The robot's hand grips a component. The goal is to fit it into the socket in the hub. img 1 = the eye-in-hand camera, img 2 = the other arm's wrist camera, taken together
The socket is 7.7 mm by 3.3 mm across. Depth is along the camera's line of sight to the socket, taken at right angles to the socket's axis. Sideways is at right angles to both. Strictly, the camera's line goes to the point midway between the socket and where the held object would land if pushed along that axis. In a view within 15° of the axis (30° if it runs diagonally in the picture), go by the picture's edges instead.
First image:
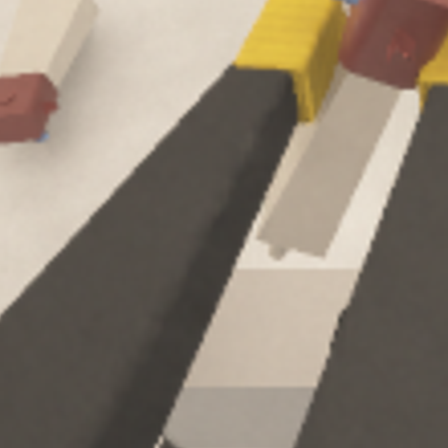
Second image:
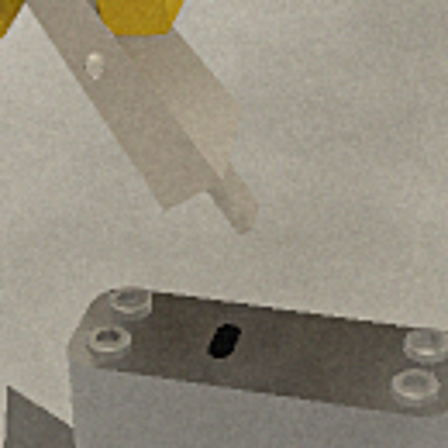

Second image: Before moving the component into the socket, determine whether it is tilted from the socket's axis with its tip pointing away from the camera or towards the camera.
Towards
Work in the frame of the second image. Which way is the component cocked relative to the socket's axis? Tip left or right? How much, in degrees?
Right, 34 degrees
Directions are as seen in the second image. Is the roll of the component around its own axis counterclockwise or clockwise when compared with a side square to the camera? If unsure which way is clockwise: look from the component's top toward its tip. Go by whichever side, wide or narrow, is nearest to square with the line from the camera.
Clockwise
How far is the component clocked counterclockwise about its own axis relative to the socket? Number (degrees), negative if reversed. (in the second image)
6
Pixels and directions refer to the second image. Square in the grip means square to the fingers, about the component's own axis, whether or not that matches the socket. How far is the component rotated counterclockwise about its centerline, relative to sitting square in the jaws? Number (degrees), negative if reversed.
7
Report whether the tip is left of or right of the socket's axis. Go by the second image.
Right
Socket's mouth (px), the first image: (347, 328)
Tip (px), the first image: (280, 238)
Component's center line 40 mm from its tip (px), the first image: (389, 31)
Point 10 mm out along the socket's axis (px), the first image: (325, 285)
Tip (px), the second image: (249, 219)
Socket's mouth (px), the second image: (224, 341)
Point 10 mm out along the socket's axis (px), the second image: (223, 276)
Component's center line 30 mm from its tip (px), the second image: (101, 22)
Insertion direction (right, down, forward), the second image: [0.03, 0.77, 0.63]
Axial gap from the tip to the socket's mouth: 19.2 mm
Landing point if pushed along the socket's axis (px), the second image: (249, 348)
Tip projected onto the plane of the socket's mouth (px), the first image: (323, 323)
